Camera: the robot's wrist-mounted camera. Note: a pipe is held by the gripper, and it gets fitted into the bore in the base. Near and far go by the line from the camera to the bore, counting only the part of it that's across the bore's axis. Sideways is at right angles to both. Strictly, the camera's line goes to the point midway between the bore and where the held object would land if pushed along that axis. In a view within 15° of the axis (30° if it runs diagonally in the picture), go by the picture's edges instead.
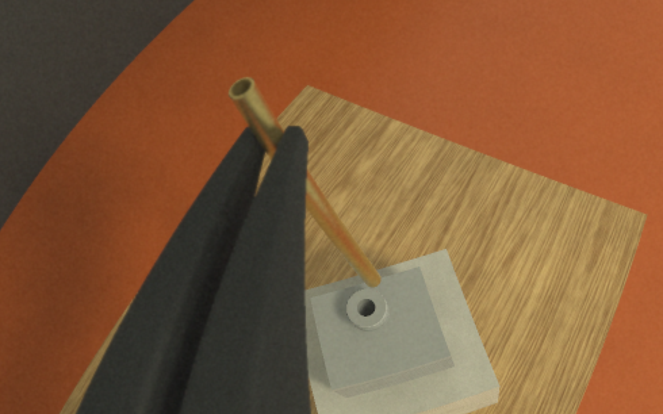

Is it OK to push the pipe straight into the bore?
Not yet. Swing the pipe's upper end 4 deg to the right and 3 deg toward the viewer, pivoting on its bottom. Move the pipe 9.8 mm to the left and 7.7 mm away from the viewer. Then push it straight in.
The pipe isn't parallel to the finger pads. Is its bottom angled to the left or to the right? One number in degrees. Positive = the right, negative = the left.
5
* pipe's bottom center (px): (373, 279)
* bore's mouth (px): (366, 307)
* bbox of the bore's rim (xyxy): [357, 298, 375, 316]
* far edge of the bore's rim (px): (361, 300)
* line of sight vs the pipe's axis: 28 deg
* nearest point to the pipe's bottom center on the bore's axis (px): (344, 277)
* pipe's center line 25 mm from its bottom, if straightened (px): (359, 255)
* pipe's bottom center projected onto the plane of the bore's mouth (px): (390, 309)
